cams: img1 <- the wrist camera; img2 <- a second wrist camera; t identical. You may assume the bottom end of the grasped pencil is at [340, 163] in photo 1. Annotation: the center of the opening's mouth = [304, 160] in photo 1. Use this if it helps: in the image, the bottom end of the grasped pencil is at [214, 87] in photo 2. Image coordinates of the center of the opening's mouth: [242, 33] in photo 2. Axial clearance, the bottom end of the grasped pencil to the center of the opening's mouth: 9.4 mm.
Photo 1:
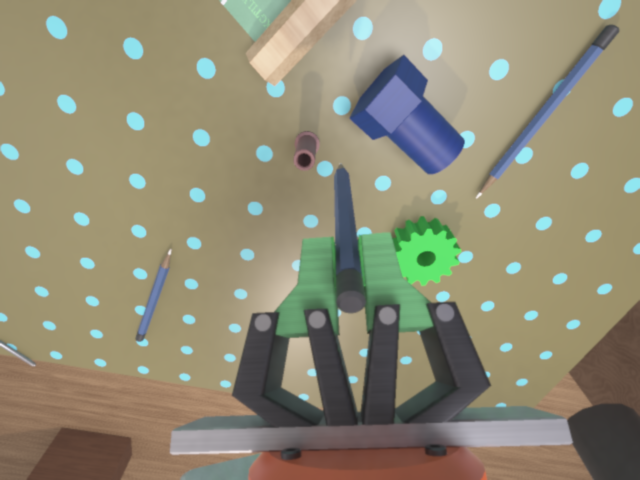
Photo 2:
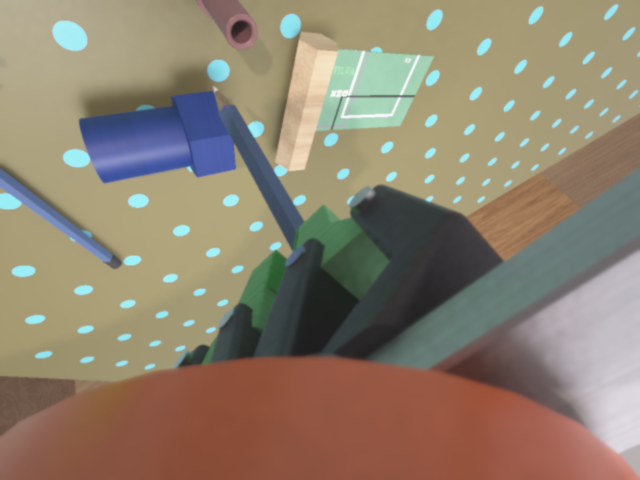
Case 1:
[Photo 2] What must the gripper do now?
Move the grasped pencil 0.0172 m right and 0.0121 m up in the image. Then guide it straight in.

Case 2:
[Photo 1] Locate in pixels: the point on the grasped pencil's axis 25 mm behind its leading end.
[341, 179]

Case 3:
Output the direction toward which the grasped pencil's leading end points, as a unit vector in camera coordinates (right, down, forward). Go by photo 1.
[0.03, -0.51, 0.86]

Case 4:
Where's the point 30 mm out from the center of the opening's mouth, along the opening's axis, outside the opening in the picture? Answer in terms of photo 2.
[271, 73]

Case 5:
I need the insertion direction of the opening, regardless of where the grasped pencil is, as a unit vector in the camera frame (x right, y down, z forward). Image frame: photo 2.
[-0.44, -0.75, 0.49]

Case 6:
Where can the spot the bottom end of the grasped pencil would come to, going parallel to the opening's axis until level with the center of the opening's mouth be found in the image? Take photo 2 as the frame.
[207, 74]

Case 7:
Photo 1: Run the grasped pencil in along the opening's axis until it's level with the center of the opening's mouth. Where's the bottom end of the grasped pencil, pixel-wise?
[340, 158]

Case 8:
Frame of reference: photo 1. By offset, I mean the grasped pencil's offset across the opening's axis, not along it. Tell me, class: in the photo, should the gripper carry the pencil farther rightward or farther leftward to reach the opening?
It should carry it farther leftward.

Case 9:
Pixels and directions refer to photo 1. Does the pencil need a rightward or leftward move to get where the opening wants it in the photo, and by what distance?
Leftward, 20.9 mm
